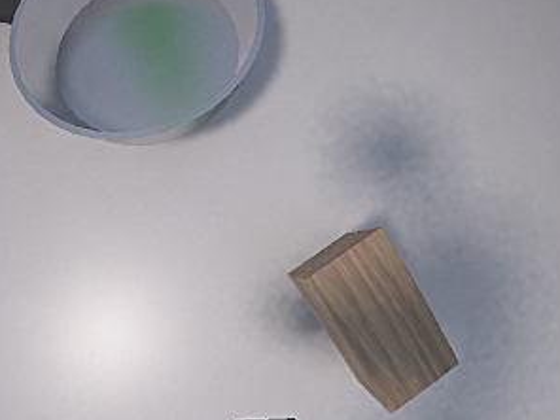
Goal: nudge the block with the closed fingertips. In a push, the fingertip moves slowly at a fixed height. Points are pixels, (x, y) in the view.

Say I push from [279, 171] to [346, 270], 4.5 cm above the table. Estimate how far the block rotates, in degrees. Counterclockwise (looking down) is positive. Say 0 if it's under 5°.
0
